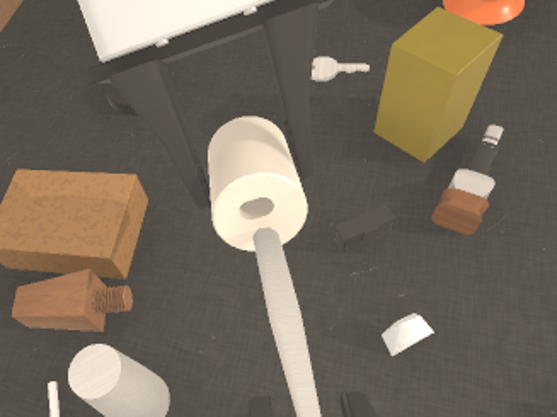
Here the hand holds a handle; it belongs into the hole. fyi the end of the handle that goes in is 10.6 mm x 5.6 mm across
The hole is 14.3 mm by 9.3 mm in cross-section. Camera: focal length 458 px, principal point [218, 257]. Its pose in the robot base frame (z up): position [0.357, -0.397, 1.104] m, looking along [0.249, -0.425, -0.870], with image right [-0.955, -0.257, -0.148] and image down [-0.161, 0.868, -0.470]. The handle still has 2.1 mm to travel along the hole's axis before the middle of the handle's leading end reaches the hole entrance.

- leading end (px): [264, 231]
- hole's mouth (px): [256, 208]
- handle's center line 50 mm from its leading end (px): [285, 318]
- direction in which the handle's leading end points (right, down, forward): [-0.06, -0.62, 0.79]
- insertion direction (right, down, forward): [-0.05, -0.66, 0.75]
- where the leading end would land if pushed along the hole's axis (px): [263, 228]
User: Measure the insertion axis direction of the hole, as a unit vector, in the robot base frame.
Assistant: [0.34, -0.88, -0.34]
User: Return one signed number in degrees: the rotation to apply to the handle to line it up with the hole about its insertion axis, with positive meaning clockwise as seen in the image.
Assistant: -16.5
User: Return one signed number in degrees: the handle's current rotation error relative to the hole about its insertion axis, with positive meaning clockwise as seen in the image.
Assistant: 16.5
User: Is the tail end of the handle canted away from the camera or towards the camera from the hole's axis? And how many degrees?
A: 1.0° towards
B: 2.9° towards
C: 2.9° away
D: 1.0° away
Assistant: B
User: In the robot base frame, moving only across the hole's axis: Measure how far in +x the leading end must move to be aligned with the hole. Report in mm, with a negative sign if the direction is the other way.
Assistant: 3
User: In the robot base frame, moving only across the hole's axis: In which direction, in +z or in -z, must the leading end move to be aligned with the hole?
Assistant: +z
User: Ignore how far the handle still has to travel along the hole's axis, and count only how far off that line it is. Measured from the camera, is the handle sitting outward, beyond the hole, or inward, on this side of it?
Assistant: Outward
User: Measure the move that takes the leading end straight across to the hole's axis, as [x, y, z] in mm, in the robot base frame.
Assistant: [3.0, -2.6, 9.8]
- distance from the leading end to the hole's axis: 11 mm
